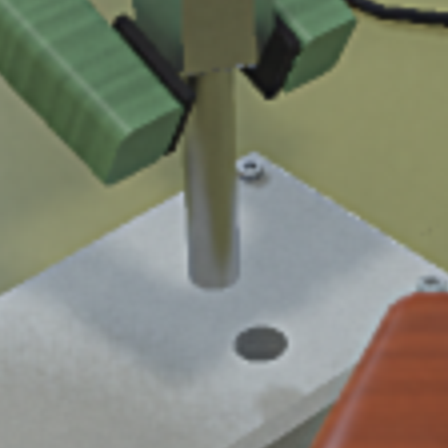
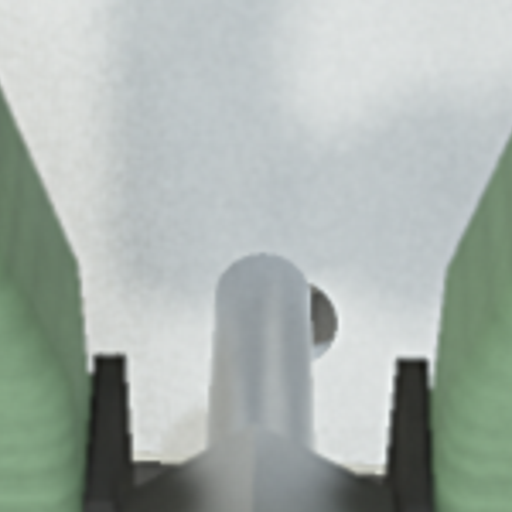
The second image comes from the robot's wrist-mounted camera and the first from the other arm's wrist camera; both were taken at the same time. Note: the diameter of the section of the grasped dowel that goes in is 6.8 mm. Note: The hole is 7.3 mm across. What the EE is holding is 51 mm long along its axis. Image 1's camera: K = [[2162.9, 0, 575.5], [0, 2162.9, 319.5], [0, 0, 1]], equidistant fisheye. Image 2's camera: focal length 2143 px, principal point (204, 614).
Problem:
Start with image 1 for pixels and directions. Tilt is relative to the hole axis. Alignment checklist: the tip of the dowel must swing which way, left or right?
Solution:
right

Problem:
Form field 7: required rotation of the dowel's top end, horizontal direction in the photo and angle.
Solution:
Left, 2°

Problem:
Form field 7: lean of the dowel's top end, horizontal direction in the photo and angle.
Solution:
Right, 2°

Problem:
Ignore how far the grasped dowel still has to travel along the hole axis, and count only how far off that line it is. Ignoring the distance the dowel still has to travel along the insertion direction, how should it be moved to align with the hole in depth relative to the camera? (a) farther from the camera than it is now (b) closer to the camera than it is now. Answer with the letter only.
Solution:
b

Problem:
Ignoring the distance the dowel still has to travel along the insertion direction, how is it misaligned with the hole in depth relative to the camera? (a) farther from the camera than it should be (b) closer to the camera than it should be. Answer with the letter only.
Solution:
a

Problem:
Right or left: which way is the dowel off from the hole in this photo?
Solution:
It's off to the left.
